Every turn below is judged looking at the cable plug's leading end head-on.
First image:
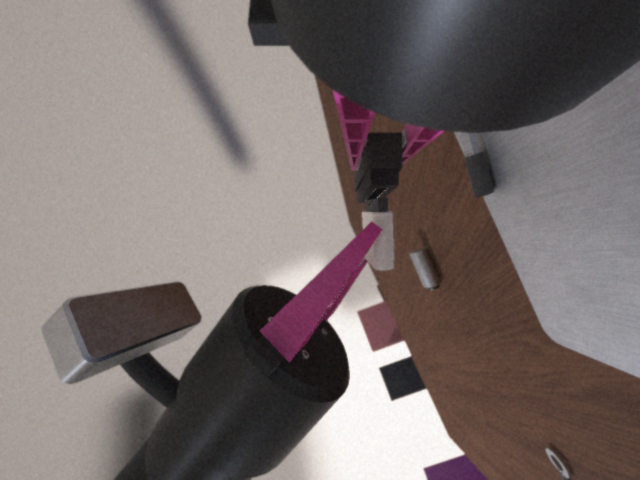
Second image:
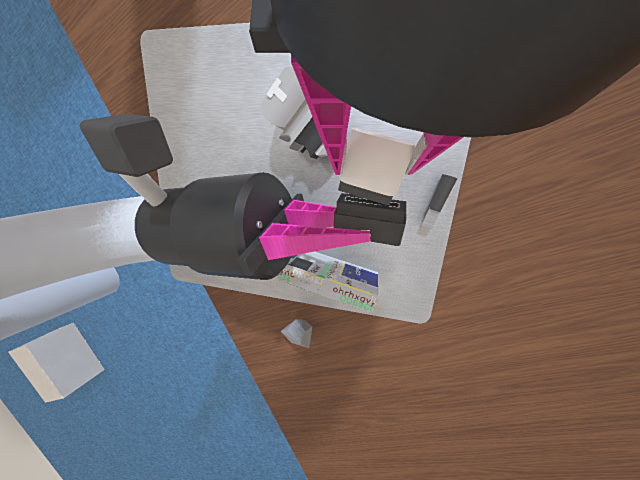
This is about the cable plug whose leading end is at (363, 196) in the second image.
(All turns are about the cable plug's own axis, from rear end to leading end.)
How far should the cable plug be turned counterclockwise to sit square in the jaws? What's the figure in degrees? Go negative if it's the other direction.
-17
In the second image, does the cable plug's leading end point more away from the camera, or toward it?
away
